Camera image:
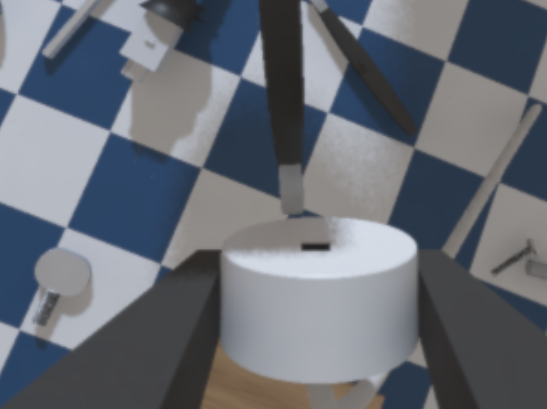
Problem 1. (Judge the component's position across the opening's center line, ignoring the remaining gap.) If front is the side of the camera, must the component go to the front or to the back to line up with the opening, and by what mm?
To the front, 18.1 mm.
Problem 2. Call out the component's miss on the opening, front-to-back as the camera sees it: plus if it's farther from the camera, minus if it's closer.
+18.1 mm
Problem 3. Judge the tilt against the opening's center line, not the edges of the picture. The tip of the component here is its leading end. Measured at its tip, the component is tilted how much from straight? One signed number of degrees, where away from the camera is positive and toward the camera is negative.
+6°
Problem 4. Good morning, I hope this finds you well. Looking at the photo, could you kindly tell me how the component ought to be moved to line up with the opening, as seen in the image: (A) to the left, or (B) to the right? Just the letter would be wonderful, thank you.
B
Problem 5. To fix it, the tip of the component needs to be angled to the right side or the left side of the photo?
It needs to be angled to the left side.
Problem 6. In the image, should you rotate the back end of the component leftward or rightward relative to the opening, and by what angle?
Rightward, 4°
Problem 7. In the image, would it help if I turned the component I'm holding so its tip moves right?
No
